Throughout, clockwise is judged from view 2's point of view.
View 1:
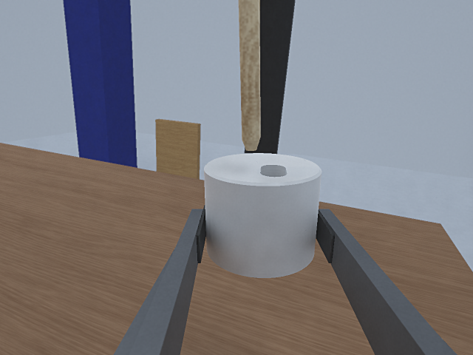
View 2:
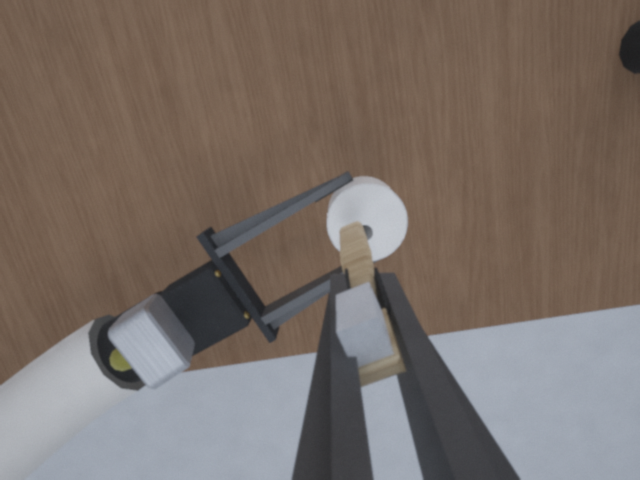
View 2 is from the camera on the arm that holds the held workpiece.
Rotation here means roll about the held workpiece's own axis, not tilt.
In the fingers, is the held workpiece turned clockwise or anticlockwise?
anticlockwise
